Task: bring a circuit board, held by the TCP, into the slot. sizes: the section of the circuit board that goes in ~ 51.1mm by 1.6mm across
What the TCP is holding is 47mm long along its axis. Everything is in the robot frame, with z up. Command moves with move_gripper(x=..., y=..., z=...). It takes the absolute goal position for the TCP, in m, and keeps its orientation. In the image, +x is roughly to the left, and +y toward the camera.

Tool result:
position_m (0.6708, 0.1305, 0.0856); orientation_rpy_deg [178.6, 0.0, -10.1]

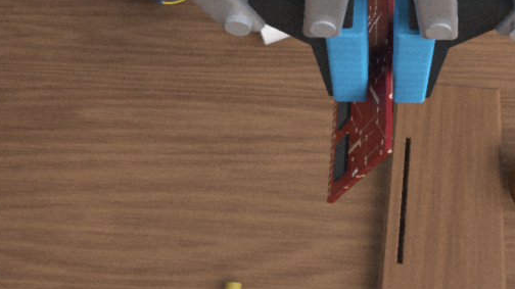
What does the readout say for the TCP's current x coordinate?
0.6708 m

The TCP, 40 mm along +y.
move_gripper(x=0.6708, y=0.1705, z=0.0856)

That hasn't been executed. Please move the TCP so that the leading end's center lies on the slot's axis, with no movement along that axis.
move_gripper(x=0.6479, y=0.1352, z=0.0856)
